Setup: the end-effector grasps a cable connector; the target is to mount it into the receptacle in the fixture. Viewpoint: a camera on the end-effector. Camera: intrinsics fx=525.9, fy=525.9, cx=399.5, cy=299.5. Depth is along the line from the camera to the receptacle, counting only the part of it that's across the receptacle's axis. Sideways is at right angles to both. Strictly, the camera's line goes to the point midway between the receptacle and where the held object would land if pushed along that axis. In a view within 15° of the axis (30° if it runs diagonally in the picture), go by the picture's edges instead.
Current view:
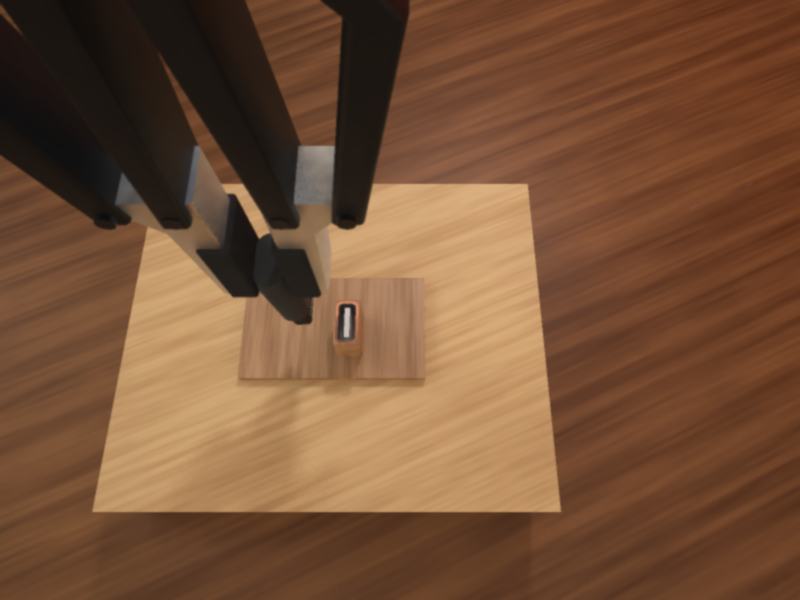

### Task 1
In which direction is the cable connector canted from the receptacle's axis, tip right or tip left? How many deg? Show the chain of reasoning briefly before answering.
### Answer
Tip at (304, 305)
30 mm back along its center line: (280, 273)
If it were straight, that would be at (288, 273)
The difference has a component of 8.0 px left
At about 3.15 px/mm, that's 8.0 / 3.15 = 2.5 mm
Its back end leans asin(2.5 / 30) = 5° that way, so its tip points right
=> Right, 5°
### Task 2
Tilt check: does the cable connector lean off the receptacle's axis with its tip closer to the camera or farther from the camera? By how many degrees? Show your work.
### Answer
If it were straight, the cable connector would be seen about 23° from end-on
It's seen about 26° from end-on
Its back end leans 26 - 23 = 3° farther from the camera, so its tip points closer to the camera
=> Closer, 3°
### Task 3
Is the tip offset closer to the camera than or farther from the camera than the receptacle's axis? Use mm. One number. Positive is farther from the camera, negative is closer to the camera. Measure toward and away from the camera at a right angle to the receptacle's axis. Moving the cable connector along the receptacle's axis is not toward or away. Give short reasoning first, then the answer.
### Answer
Tip at (304, 305), receptacle at (346, 321)
Gap along the axis ≈ 15.6 mm
Pushed straight in, it lands at (311, 318)
Its miss has a component of 15.7 px farther from the camera
Scale that way ≈ 2.33 px/mm
Offset = 15.7 / 2.33 = 6.7 mm
=> 6.7
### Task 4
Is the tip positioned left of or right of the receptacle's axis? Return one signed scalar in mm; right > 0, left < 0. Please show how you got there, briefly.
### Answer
Tip at (304, 305), receptacle at (346, 321)
Gap along the axis ≈ 15.6 mm
Pushed straight in, it lands at (311, 318)
Its miss has a component of 32.2 px left
Scale that way ≈ 2.51 px/mm
Offset = 32.2 / 2.51 = 12.8 mm
=> -12.8
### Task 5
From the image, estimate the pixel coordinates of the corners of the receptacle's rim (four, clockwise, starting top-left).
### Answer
(338, 303), (356, 303), (354, 340), (337, 340)
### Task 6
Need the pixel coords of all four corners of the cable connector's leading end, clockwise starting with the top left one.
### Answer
(296, 286), (314, 286), (312, 324), (294, 325)
